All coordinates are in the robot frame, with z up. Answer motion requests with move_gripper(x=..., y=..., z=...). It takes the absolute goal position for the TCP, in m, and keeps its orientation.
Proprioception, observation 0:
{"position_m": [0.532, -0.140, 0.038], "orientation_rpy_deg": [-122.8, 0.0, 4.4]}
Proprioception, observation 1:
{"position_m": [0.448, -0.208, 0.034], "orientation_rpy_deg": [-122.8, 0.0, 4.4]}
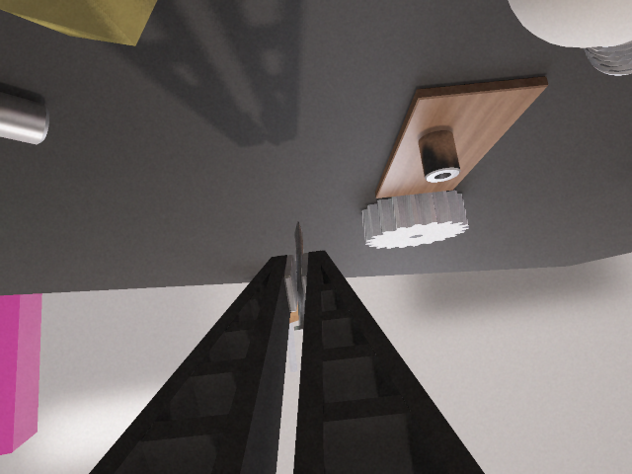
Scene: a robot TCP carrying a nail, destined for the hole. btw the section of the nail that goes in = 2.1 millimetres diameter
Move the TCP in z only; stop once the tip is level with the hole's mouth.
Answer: move_gripper(x=0.448, y=-0.208, z=0.027)
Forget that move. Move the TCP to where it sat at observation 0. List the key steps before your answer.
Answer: Now at [0.448, -0.208, 0.034]
Move by [0.084, 0.068, 0.004]
x: 0.448 + 0.084 = 0.532
y: -0.208 + 0.068 = -0.140
z: 0.034 + 0.004 = 0.038
Answer: move_gripper(x=0.532, y=-0.140, z=0.038)
